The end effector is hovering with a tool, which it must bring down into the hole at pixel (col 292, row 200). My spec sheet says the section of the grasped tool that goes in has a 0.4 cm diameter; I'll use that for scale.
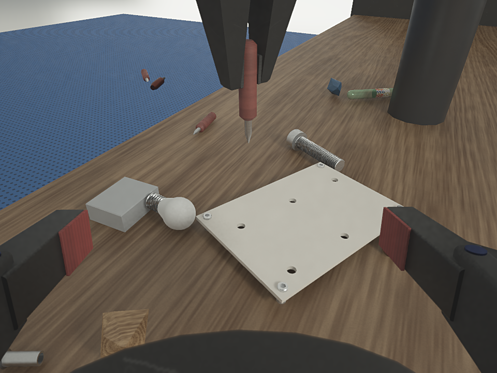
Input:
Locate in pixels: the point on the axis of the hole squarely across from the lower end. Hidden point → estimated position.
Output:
(301, 126)
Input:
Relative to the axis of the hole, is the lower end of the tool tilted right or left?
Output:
right
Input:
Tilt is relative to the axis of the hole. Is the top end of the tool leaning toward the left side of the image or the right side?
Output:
Left side
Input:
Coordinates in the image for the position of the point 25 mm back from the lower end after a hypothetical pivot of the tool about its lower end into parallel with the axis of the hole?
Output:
(249, 99)
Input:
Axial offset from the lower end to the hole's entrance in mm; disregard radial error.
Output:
56.8 mm
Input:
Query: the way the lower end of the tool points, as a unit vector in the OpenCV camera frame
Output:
[0.01, 0.83, 0.55]
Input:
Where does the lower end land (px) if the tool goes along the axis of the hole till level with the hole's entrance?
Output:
(246, 221)
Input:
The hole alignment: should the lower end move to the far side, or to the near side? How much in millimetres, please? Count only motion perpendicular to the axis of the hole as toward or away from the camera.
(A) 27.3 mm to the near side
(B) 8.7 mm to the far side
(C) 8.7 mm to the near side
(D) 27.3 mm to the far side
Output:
D
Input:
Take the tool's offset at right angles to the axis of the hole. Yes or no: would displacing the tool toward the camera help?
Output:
No
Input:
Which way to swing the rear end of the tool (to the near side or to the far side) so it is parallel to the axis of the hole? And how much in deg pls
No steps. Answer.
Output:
0°
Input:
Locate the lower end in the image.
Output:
(248, 142)
